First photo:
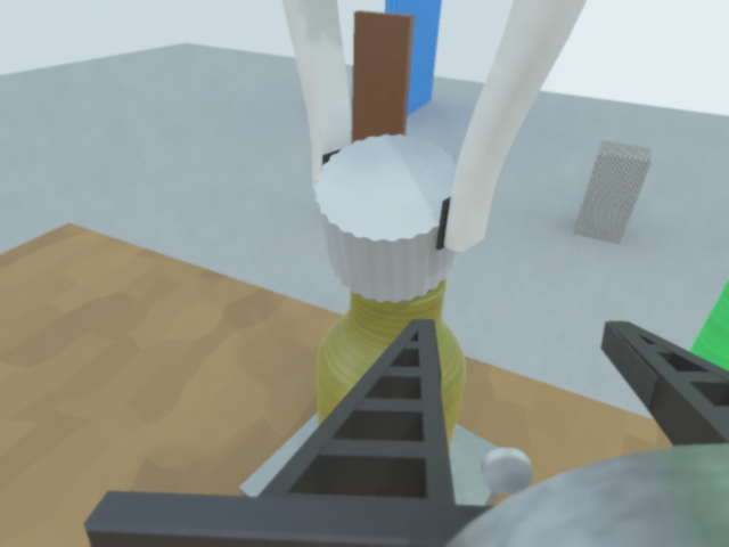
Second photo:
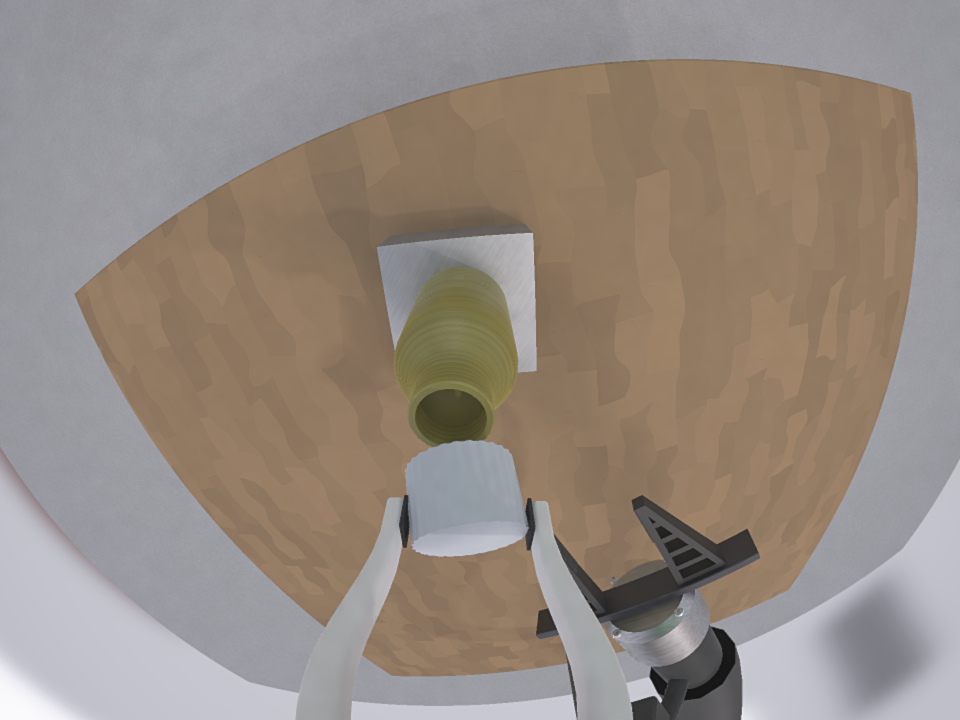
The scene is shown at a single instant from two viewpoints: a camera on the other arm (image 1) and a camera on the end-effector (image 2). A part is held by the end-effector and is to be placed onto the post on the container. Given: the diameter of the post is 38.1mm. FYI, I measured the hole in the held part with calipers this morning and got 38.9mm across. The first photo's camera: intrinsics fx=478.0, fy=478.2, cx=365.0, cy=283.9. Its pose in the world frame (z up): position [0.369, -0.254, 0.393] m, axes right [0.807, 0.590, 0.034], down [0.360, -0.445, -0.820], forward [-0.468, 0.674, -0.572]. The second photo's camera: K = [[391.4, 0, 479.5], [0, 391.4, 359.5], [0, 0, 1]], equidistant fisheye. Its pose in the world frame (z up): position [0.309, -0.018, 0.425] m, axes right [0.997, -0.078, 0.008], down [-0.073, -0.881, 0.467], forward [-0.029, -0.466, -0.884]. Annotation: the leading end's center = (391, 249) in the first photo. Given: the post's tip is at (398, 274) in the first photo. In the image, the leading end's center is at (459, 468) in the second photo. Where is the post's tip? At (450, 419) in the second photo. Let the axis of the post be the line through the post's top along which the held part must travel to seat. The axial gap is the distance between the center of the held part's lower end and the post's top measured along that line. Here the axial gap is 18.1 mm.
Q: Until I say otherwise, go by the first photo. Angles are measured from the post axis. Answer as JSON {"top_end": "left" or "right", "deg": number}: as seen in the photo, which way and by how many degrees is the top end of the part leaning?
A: {"top_end": "left", "deg": 4.0}

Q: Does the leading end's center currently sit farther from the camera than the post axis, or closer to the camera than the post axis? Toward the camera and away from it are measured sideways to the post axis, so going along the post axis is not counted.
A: Closer

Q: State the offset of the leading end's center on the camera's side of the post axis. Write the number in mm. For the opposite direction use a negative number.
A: 11.8

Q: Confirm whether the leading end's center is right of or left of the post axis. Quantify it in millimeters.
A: Left, 3.4 mm

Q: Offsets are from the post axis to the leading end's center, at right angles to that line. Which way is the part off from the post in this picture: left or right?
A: left

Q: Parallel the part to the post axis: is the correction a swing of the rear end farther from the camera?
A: Yes

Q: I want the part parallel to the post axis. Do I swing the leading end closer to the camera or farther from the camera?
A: Closer

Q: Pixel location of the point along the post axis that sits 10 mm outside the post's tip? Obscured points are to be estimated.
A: (400, 252)

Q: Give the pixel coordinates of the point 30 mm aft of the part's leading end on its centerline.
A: (388, 187)

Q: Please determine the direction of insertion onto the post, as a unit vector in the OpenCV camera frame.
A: [-0.03, 0.82, 0.57]

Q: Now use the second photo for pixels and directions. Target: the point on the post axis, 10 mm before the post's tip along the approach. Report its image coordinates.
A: (449, 433)

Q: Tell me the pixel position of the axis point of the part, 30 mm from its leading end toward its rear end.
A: (470, 537)

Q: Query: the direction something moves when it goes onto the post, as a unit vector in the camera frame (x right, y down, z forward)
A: [-0.01, -0.47, 0.88]

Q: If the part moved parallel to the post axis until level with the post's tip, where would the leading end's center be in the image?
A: (460, 440)

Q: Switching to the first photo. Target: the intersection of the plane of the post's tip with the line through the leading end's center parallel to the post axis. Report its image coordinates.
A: (388, 290)

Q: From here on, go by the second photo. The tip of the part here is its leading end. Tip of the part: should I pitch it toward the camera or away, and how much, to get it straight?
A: Away, 19.3°
